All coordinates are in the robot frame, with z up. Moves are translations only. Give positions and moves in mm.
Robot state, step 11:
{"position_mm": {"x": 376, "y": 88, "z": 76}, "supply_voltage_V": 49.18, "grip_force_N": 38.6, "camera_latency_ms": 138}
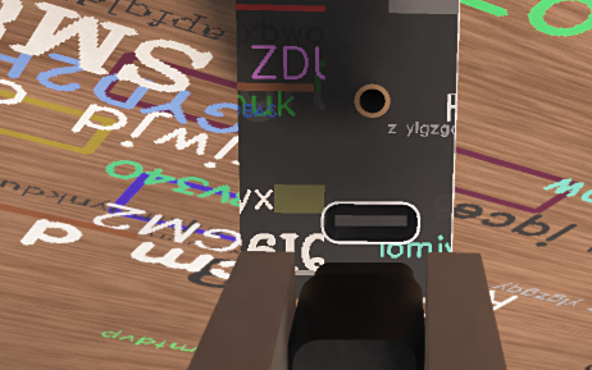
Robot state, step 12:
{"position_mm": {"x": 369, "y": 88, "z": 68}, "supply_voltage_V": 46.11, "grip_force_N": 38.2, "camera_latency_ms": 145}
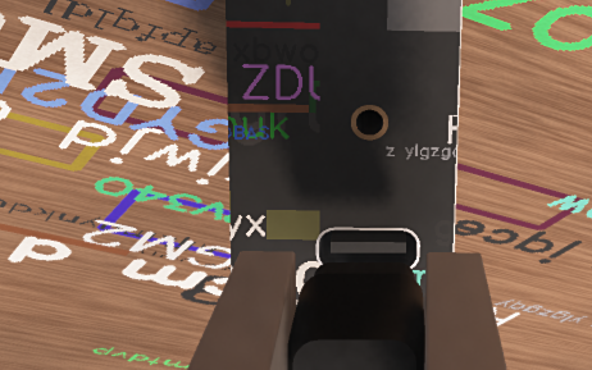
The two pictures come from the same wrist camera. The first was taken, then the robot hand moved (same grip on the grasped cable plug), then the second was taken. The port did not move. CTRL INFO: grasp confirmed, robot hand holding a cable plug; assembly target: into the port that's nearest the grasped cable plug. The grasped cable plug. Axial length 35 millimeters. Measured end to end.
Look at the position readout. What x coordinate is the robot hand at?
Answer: 369
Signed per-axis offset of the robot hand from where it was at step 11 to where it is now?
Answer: {"x": -7, "y": 0, "z": -8}
